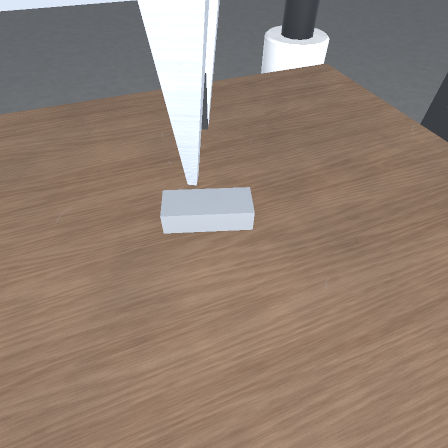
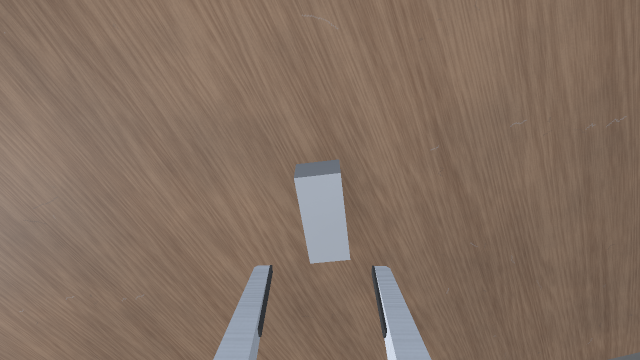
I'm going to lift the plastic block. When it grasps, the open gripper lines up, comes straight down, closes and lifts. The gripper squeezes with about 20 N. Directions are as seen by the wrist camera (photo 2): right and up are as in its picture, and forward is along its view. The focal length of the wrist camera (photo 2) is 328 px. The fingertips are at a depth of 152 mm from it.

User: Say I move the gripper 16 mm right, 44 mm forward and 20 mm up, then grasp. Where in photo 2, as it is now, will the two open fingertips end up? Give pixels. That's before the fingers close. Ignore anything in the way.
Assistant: (310, 215) and (387, 215)

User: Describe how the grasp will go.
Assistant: A finger hits the plastic block on the way in.

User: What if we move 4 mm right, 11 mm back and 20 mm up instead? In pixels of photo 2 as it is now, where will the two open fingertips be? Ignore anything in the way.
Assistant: (277, 229) and (383, 230)

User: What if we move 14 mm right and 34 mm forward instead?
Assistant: (305, 252) and (386, 252)

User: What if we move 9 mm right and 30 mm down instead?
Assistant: (291, 333) and (390, 334)

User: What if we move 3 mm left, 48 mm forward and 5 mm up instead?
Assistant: (279, 238) and (354, 239)
